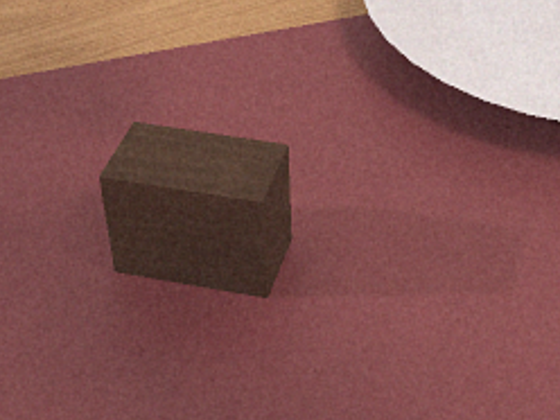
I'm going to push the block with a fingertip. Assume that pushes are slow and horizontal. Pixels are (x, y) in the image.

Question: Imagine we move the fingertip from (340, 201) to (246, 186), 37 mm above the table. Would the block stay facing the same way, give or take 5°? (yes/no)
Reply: yes
